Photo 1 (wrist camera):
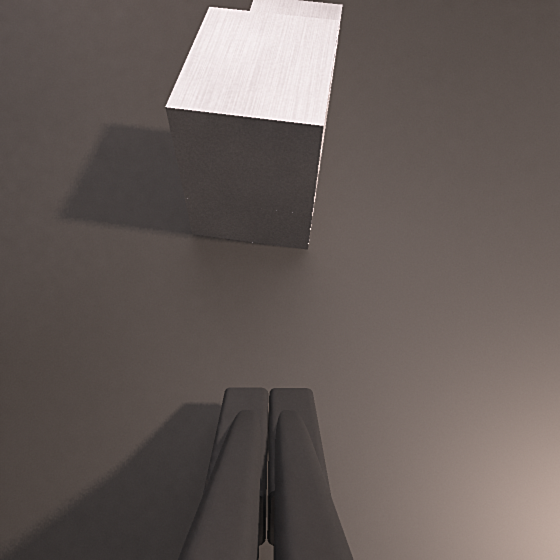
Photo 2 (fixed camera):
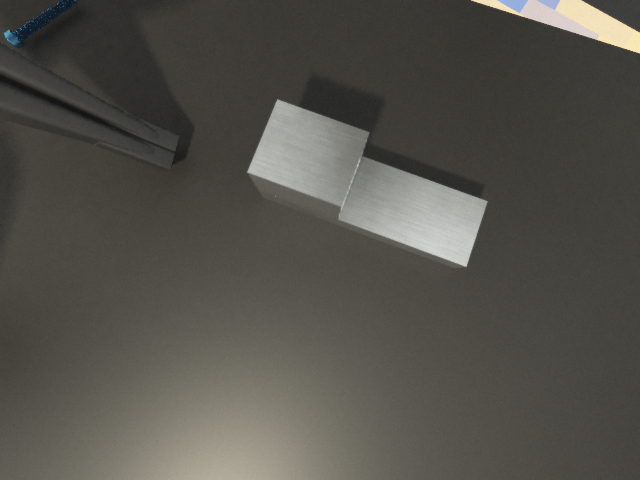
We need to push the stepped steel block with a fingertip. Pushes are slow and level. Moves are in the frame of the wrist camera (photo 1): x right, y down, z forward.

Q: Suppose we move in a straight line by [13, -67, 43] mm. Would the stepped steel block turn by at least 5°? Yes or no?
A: Yes

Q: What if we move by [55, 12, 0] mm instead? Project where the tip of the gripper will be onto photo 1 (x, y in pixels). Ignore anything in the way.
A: [506, 459]
